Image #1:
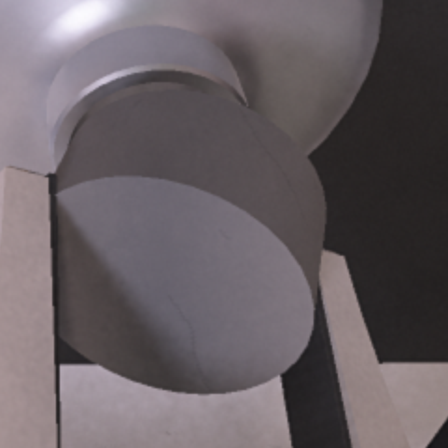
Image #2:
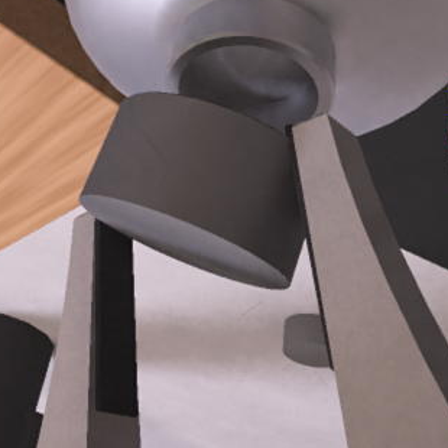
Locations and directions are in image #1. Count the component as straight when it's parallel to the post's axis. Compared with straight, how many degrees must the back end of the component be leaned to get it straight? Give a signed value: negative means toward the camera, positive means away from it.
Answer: +9°
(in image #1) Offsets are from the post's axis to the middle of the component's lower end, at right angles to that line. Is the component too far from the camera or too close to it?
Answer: Too close to the camera, by 4 mm.
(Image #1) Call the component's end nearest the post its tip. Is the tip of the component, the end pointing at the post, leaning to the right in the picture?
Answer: Yes
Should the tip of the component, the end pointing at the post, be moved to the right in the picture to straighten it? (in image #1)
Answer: No
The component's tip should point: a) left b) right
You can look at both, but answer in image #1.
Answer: a
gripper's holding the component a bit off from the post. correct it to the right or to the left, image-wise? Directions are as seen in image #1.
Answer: to the left
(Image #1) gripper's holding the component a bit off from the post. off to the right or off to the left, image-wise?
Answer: to the right
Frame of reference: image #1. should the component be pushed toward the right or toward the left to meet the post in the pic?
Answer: toward the left
